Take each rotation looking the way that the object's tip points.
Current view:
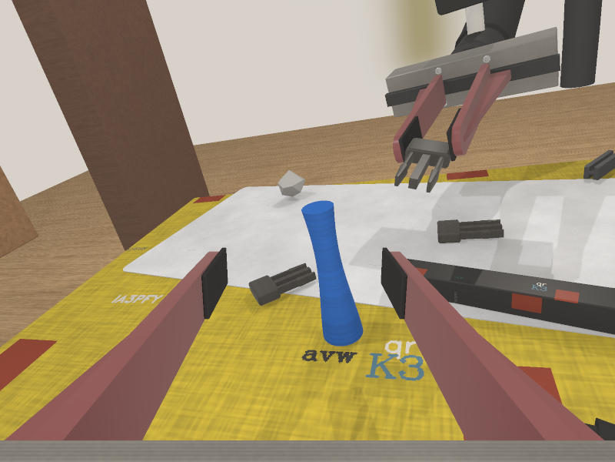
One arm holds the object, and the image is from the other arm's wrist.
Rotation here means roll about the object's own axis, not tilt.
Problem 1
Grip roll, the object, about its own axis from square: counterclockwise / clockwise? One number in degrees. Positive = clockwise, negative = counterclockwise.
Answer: -18.3
